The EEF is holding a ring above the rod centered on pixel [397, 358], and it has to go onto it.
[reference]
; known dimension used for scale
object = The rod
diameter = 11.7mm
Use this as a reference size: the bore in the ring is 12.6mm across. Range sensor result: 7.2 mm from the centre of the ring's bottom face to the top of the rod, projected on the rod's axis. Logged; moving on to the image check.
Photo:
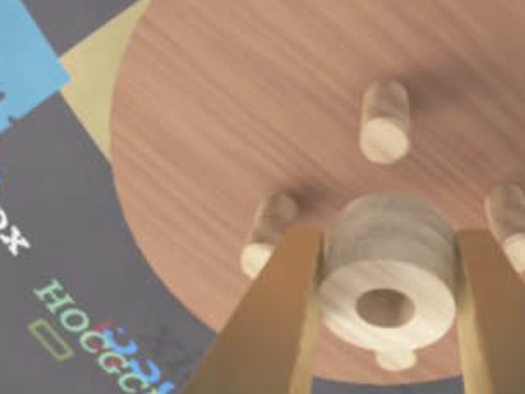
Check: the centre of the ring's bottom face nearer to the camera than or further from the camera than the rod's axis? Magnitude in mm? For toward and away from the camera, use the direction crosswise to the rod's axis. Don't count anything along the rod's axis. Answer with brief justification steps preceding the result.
Leading end at (393, 240), rod at (397, 358)
Gap along the axis ≈ 7.2 mm
Pushed straight on, it lands at (393, 224)
Its miss has a component of 133.8 px nearer to the camera
Scale that way ≈ 3.08 px/mm
Offset = 133.8 / 3.08 = 43.4 mm
Answer: 43.4 mm nearer

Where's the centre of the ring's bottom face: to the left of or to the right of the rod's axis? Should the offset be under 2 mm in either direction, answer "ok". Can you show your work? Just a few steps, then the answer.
Leading end at (393, 240), rod at (397, 358)
Gap along the axis ≈ 7.2 mm
Pushed straight on, it lands at (393, 224)
Its miss has a component of 2.5 px to the left
Scale that way ≈ 3.93 px/mm
Offset = 2.5 / 3.93 = 0.6 mm
Answer: ok

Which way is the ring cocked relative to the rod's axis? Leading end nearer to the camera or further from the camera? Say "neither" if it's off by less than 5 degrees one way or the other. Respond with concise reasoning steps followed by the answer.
If it were straight, the ring would be seen about 33° from end-on
It's seen about 43° from end-on
Its tail end leans 43 - 33 = 10° further from the camera, so its leading end points nearer to the camera
Answer: Nearer

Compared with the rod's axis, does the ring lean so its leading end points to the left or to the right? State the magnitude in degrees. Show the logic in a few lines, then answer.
Leading end at (393, 240)
20 mm back along its center line: (385, 304)
If it were straight, that would be at (393, 292)
The difference has a component of 8.0 px to the left
At about 4.89 px/mm, that's 8.0 / 4.89 = 1.6 mm
Its tail end leans asin(1.6 / 20) = 5° that way, so its leading end points to the right
Answer: 5 degrees right

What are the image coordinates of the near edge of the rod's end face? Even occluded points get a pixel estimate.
(396, 345)

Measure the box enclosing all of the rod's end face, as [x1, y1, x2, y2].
[379, 345, 414, 370]

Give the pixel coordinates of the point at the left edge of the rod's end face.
(379, 358)

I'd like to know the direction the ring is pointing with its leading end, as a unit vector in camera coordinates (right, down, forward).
[0.08, -0.51, 0.85]

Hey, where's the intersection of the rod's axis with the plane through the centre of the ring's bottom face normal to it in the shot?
(397, 376)

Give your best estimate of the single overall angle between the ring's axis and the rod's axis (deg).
11
